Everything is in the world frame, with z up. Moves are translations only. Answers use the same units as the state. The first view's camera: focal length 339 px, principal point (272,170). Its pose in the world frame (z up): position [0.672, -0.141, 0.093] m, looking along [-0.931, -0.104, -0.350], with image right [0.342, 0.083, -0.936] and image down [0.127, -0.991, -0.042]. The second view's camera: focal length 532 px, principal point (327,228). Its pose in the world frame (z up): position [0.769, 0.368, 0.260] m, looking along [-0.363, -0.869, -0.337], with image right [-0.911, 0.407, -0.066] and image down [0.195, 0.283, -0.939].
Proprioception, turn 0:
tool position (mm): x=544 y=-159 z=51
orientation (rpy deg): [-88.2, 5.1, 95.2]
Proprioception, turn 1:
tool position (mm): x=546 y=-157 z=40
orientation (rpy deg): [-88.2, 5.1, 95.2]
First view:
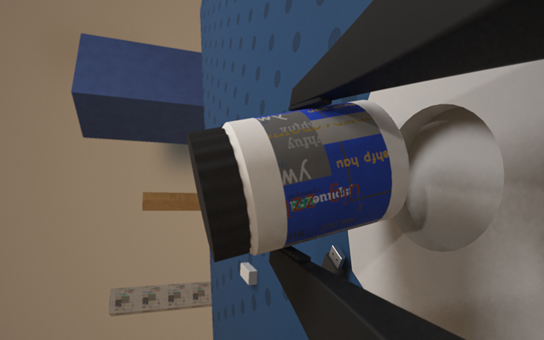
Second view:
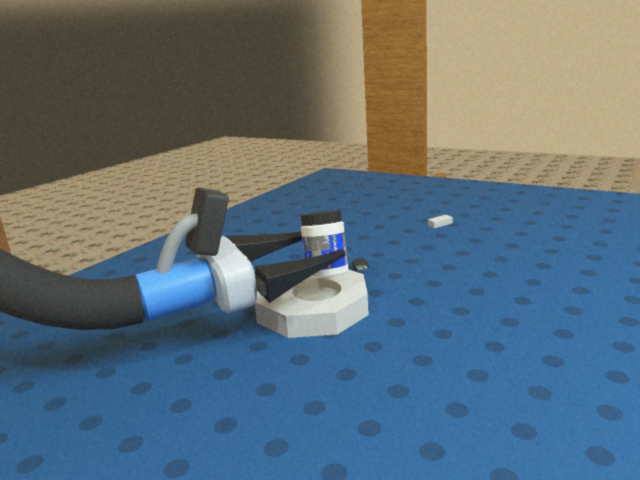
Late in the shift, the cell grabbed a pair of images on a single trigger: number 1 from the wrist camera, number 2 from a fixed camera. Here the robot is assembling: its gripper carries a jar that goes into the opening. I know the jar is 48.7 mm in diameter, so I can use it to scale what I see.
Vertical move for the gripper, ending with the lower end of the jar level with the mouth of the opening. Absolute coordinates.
x=546 y=-157 z=21
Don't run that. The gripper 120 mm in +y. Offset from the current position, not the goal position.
x=0 y=120 z=0
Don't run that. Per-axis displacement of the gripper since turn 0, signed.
x=2 y=2 z=-11
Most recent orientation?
[-88.2, 5.1, 95.2]
